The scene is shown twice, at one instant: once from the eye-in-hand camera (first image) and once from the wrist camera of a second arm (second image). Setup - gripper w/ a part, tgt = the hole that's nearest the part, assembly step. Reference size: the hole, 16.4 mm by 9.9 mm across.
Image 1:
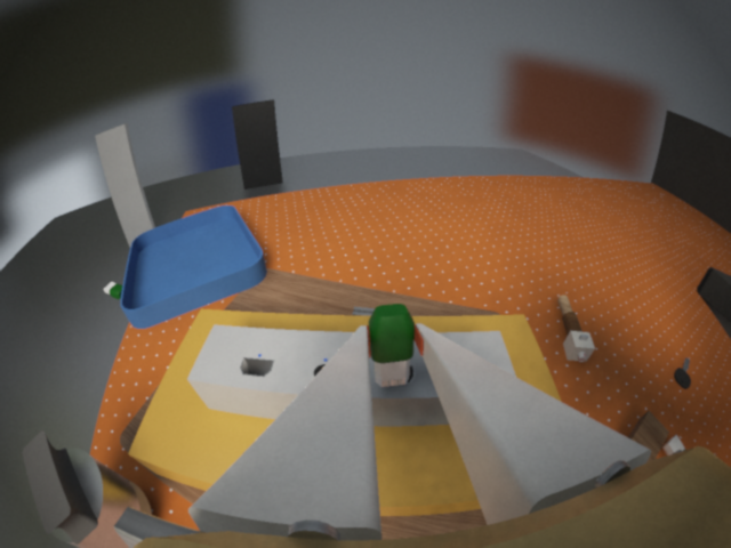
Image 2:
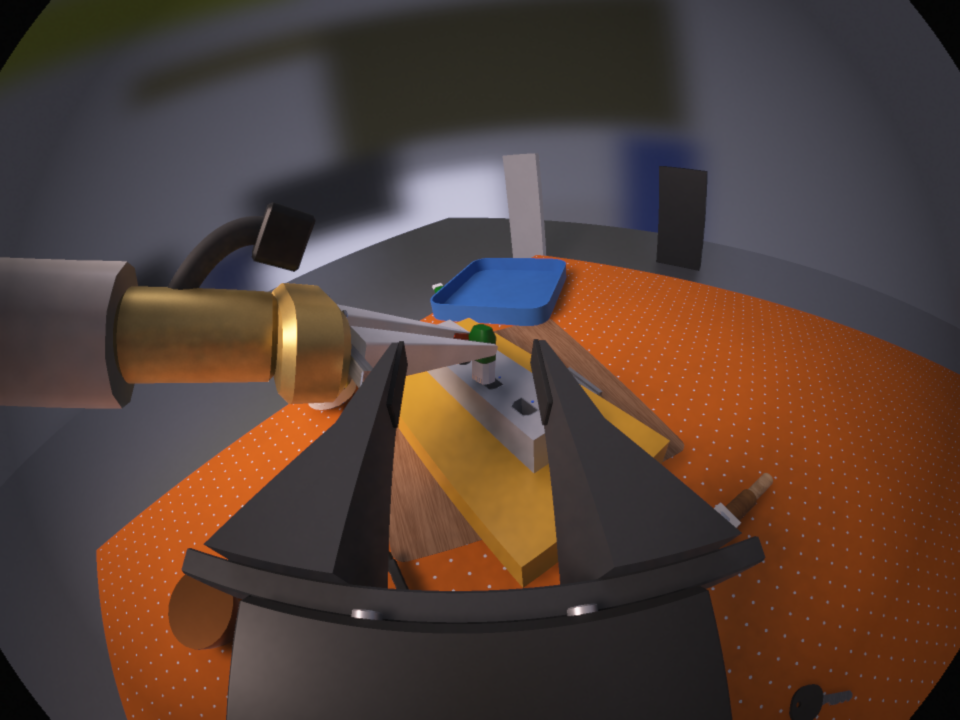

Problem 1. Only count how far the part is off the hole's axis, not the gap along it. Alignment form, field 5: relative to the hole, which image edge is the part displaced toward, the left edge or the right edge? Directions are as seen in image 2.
Left edge
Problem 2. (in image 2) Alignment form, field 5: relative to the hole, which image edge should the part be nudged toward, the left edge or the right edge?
Right edge
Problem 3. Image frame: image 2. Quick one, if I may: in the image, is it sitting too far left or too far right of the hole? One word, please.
left
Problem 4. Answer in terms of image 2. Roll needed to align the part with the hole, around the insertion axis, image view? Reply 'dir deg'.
cw 7.3
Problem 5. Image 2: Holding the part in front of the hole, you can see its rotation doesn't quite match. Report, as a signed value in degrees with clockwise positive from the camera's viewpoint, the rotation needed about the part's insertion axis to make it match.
+7.3 degrees
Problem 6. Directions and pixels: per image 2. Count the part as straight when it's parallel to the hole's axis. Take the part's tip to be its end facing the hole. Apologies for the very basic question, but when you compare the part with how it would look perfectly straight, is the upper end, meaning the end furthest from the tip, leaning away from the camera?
Yes
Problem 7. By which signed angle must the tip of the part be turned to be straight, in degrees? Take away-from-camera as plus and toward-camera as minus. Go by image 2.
+8.0°
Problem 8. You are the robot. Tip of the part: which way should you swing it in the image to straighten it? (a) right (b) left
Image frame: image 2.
a
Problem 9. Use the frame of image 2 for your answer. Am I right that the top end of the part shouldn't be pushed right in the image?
Yes
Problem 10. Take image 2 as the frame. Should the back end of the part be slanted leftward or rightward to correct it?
It should be slanted leftward.
